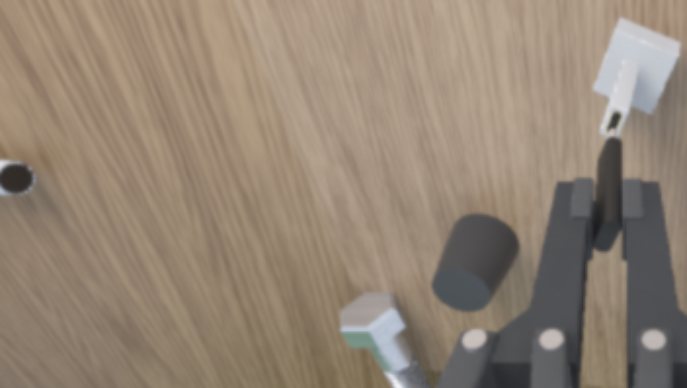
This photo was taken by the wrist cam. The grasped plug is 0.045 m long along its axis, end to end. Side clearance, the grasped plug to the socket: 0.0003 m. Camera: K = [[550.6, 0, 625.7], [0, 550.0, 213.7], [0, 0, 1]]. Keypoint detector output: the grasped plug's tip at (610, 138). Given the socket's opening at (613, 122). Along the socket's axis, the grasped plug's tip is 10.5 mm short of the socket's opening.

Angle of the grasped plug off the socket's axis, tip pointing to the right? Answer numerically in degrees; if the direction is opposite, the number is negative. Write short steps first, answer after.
Tip at (610, 138)
30 mm back along its center line: (608, 199)
If it were straight, that would be at (595, 191)
The difference has a component of 14.3 px to the right
At about 3.59 px/mm, that's 14.3 / 3.59 = 4.0 mm
Its rear end leans asin(4.0 / 30) = 8° that way, so its tip points to the left
=> -8
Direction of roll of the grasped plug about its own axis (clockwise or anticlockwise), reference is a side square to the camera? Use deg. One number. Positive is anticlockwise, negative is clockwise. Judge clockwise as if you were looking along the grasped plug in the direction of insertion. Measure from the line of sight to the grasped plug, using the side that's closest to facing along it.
-18
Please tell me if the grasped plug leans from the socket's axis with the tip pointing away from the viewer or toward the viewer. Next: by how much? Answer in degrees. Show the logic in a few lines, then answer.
If it were straight, the grasped plug would be seen about 30° from end-on
It's seen about 34° from end-on
Its rear end leans 34 - 30 = 4° away from the viewer, so its tip points toward the viewer
=> 4° toward
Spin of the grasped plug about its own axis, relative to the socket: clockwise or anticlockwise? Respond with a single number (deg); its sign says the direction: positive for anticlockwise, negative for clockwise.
0
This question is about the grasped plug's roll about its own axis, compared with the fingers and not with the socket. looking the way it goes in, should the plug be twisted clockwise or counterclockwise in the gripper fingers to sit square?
counterclockwise
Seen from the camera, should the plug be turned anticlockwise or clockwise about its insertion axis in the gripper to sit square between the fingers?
Anticlockwise
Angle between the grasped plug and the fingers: 1°
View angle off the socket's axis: 28°
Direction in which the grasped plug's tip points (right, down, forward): [0.00, -0.67, 0.74]
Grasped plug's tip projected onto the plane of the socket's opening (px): (614, 123)
